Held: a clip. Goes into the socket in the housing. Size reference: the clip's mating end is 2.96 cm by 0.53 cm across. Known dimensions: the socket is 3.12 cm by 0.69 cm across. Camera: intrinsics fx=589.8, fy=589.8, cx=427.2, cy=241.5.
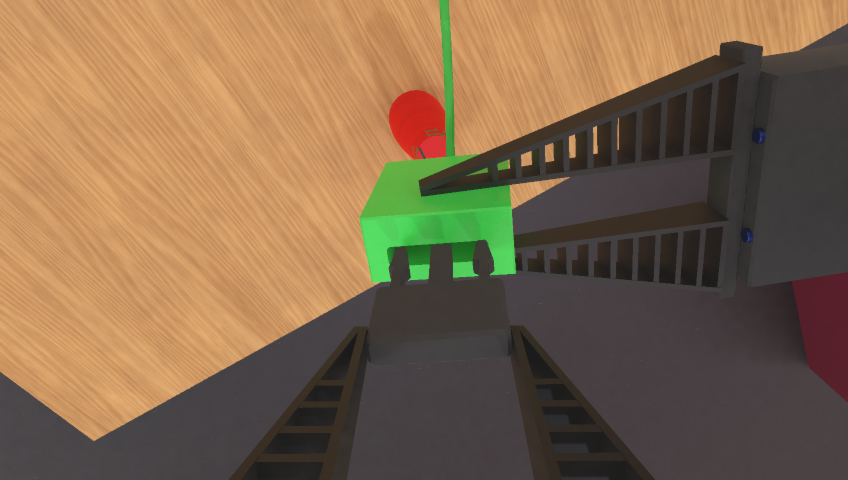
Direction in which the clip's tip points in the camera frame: [0.04, -0.48, 0.88]
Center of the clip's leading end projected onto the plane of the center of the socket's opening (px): (442, 245)

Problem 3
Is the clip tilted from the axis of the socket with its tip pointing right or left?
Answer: Left

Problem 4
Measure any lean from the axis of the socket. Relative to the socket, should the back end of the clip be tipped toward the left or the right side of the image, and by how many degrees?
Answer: Toward the left side, 4 degrees
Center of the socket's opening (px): (437, 253)
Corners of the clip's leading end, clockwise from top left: (396, 247), (486, 239), (487, 255), (398, 262)

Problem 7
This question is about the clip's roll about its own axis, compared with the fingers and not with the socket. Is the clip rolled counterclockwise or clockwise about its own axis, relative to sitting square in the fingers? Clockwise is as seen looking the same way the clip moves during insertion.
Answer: Counterclockwise

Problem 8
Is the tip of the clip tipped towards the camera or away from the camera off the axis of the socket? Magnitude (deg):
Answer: Towards, 1°

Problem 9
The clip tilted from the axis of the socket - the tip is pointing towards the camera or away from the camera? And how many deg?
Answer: Towards, 1°

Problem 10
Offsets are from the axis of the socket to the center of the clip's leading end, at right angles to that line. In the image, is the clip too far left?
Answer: No

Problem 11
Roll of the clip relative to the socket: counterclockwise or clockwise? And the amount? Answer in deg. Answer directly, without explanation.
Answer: Clockwise, 1°
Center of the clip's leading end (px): (442, 251)

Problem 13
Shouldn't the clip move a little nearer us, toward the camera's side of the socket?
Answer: No

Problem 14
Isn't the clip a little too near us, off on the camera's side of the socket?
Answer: Yes
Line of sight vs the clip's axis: 30°
